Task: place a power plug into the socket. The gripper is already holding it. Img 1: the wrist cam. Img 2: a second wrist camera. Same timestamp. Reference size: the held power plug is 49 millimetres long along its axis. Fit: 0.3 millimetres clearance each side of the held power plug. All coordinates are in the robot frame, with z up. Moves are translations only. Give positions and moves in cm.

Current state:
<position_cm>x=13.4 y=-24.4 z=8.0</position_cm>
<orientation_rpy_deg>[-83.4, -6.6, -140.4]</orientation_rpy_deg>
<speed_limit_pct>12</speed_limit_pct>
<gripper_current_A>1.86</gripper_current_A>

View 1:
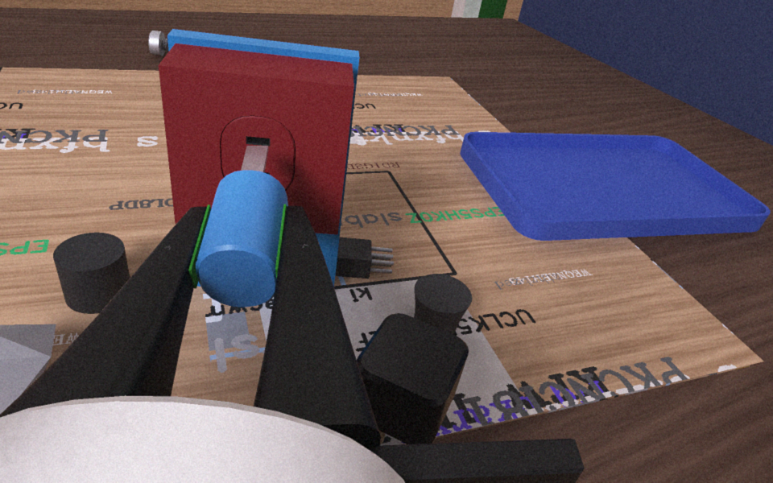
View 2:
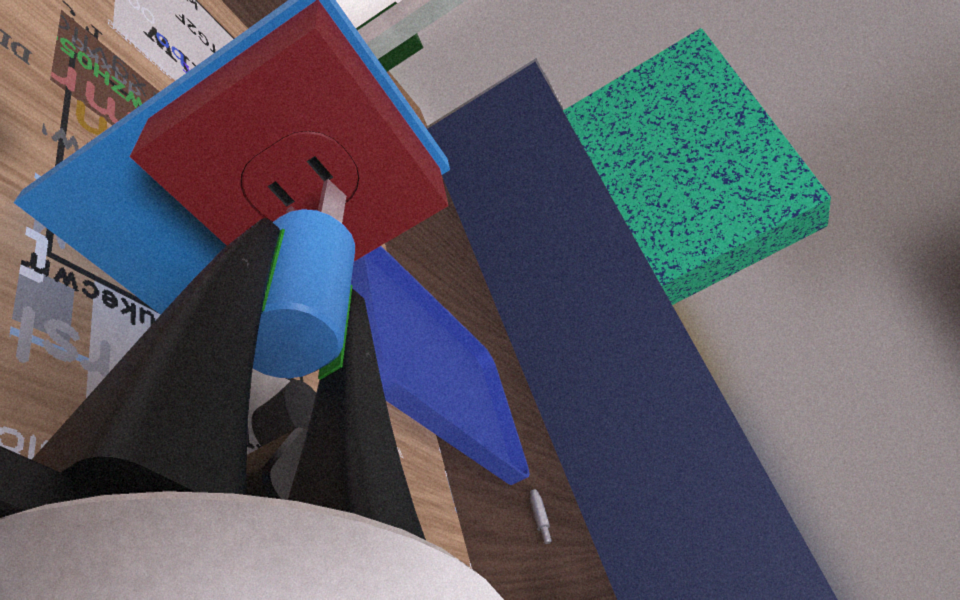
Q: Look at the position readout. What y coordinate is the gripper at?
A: -24.4 cm
